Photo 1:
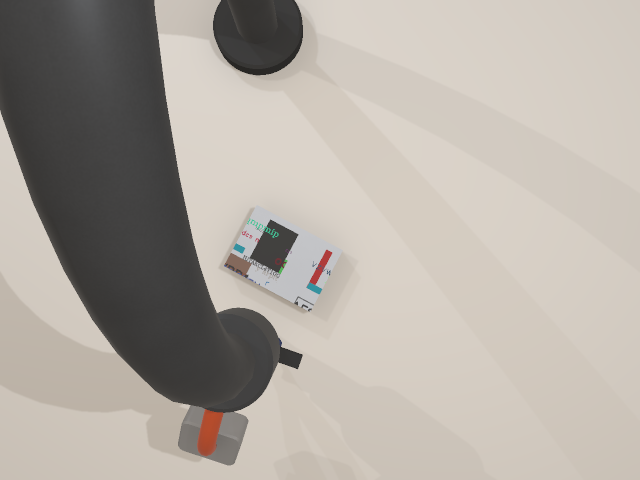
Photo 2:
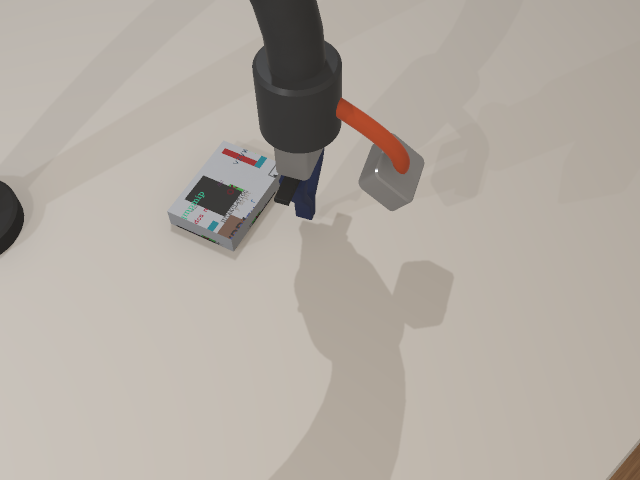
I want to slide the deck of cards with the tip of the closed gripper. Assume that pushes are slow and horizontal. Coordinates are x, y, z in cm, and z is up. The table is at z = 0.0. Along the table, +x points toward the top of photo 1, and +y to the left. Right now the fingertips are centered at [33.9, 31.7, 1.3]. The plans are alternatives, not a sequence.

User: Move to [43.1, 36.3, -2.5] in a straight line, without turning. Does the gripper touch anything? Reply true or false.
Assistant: true

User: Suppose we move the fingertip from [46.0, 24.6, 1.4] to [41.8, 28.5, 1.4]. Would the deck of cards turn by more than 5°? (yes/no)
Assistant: no

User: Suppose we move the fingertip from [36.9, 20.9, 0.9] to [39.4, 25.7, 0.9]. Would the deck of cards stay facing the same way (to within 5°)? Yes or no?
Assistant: Yes

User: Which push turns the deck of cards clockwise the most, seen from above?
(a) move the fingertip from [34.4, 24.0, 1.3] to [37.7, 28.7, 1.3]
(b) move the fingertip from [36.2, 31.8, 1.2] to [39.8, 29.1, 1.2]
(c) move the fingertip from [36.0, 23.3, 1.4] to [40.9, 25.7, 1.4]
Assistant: (a)

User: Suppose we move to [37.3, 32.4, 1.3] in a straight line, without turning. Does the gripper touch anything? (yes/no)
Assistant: no
